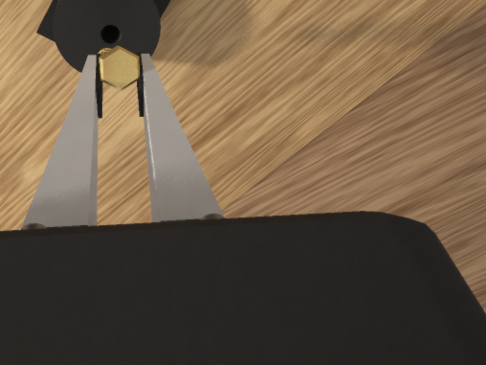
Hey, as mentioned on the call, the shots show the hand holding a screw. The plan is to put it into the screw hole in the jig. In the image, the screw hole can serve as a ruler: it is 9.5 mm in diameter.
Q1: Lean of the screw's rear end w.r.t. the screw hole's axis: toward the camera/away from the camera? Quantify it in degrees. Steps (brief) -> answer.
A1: Tip at (106, 56)
50 mm back along its center line: (118, 67)
If it were straight, that would be at (109, 103)
The difference has a component of 33.3 px toward the camera
At about 2.8 px/mm, that's 33.3 / 2.8 = 11.9 mm
Its rear end leans asin(11.9 / 50) = 14° that way, so its tip points away from the camera
=> 14° toward
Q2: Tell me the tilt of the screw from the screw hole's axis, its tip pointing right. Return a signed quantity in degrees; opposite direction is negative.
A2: -5
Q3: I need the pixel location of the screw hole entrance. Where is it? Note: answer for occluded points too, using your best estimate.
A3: (110, 34)
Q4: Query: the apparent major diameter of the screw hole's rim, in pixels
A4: 19
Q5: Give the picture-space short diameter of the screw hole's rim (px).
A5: 18
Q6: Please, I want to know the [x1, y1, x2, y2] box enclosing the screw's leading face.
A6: [97, 48, 115, 65]
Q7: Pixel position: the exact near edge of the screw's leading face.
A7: (105, 48)
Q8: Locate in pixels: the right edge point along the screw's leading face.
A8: (115, 55)
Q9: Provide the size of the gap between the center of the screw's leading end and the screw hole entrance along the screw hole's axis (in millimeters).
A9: 31.1
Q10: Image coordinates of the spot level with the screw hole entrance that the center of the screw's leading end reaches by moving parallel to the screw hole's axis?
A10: (104, 37)
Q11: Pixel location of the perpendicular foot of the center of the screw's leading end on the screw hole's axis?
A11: (113, 53)
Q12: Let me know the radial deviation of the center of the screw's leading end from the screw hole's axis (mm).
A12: 3.2
